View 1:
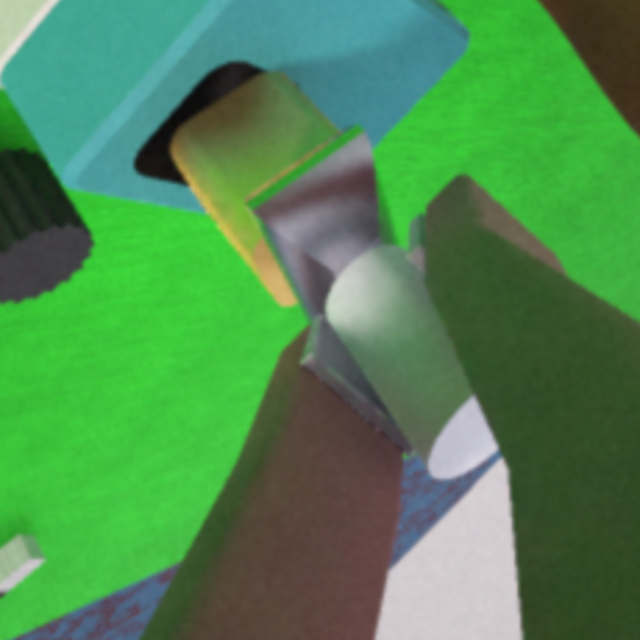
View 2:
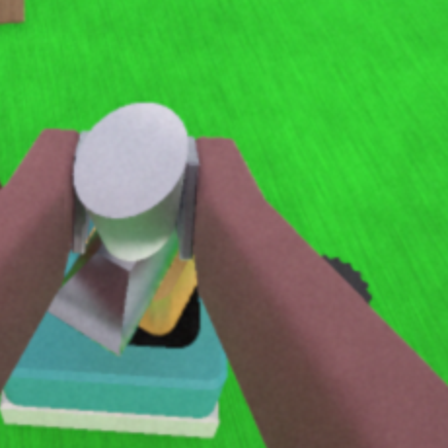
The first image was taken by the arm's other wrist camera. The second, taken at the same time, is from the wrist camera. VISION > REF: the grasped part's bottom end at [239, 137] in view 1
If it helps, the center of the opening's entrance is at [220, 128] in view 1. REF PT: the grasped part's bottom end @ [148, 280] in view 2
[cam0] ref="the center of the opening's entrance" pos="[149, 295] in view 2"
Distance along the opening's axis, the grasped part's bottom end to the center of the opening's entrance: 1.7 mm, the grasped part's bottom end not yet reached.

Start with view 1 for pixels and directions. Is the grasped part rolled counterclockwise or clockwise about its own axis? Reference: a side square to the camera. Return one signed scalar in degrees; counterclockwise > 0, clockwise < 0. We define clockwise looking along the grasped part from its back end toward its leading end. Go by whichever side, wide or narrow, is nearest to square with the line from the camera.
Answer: -9

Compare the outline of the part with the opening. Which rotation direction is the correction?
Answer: Counterclockwise

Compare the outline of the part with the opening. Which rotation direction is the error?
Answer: Clockwise

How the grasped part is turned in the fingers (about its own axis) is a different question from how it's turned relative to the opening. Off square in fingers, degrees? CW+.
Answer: +28°

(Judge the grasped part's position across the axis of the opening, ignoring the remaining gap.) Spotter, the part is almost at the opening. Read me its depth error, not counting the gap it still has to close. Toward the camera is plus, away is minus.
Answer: -3 mm

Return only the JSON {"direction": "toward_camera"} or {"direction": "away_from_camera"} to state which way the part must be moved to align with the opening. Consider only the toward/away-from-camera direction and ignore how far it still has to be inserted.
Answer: {"direction": "toward_camera"}

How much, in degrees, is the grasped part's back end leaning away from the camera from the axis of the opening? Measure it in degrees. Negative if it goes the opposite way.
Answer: -7

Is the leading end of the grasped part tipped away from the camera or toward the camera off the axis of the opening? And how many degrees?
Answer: Away, 7°
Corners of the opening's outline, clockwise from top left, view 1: [224, 52], [312, 90], [217, 193], [118, 171]
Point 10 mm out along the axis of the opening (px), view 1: [253, 172]
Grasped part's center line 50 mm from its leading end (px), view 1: [429, 357]
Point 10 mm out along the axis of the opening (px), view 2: [151, 277]
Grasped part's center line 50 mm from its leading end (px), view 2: [135, 188]
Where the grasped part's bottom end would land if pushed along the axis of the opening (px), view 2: [148, 283]
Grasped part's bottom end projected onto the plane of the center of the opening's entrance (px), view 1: [234, 130]

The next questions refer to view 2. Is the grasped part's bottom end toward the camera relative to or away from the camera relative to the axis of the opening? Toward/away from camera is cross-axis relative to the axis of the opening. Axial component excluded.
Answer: Away

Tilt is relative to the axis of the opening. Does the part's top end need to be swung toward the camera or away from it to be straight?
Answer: The top end needs to be swung away from the camera.

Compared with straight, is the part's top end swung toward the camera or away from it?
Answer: The top end is swung toward the camera.
